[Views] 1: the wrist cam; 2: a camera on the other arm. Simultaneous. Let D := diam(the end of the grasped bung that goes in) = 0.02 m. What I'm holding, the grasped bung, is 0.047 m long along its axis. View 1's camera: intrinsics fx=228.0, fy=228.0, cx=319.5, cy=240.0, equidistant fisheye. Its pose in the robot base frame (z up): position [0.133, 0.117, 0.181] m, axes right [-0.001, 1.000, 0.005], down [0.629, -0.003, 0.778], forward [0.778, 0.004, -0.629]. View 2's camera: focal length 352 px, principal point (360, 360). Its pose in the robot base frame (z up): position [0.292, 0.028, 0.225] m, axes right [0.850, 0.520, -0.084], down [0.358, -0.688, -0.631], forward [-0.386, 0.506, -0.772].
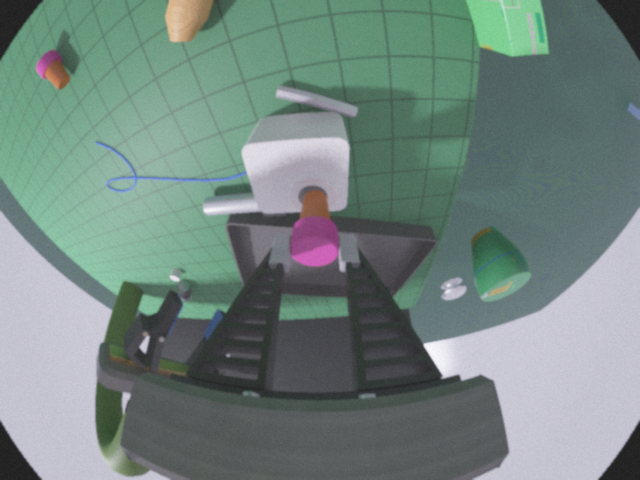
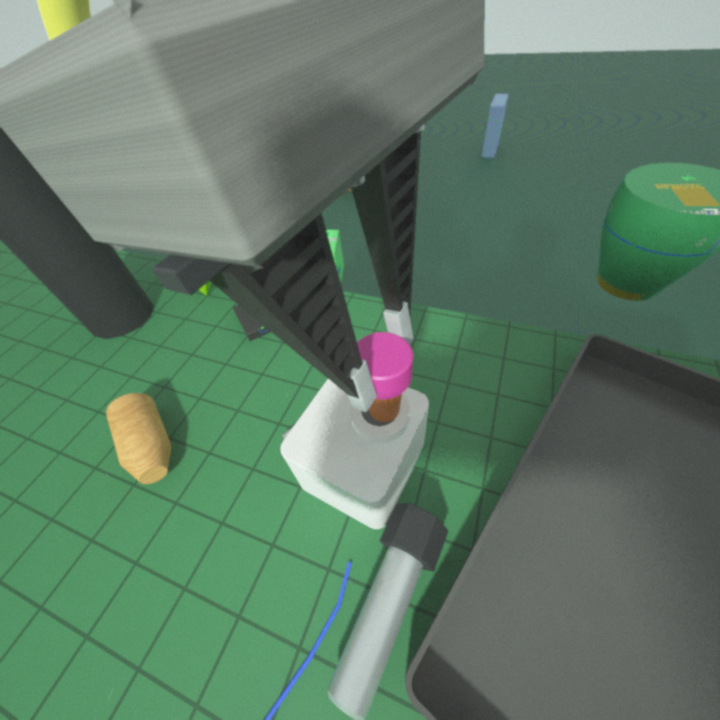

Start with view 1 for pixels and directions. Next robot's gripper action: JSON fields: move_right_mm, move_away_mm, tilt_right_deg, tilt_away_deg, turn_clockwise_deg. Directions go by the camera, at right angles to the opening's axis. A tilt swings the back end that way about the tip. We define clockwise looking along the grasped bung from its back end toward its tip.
{"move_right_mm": -1.8, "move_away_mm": -2.0, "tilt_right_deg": 0, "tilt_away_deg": 0, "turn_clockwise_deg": 0}
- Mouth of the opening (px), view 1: (312, 197)
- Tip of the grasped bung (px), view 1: (315, 199)
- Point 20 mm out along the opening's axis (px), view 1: (312, 217)
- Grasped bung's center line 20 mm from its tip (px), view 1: (315, 219)
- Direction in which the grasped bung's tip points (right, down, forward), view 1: [0.00, -0.78, 0.63]
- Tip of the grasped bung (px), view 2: (384, 408)
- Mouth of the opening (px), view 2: (379, 409)
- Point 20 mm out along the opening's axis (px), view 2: (378, 388)
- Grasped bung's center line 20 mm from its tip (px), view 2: (383, 387)
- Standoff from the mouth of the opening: 0.1 mm
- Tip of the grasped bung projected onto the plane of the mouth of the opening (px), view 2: (384, 408)
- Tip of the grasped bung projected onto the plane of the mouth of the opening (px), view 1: (315, 199)
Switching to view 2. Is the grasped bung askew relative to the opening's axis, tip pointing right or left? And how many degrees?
0°
